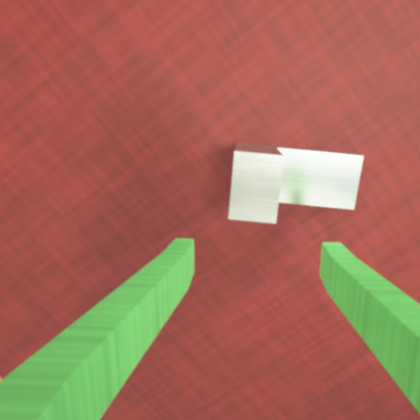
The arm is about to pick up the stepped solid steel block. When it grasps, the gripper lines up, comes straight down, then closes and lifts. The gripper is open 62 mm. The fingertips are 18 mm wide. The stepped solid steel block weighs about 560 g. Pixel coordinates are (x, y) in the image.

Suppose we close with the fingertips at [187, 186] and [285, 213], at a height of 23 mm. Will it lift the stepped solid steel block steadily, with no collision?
Yes
